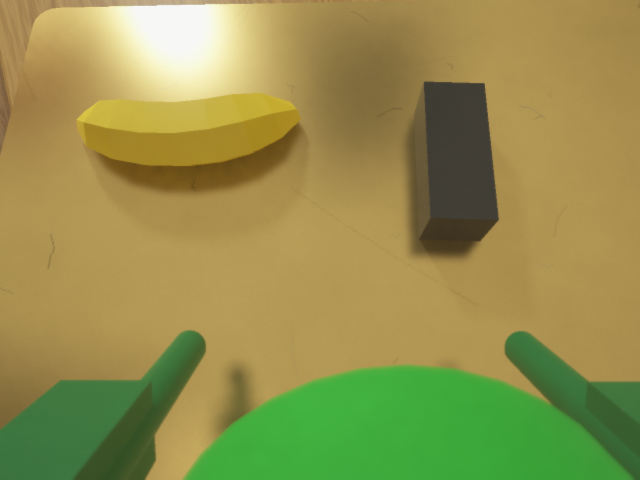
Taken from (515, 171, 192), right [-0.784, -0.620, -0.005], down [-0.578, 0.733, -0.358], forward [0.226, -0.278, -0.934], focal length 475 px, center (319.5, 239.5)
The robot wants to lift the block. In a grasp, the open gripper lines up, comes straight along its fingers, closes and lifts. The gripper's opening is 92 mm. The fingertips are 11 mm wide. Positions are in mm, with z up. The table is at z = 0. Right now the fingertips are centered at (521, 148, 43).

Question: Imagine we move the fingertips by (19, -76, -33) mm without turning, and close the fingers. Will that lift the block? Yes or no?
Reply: Yes
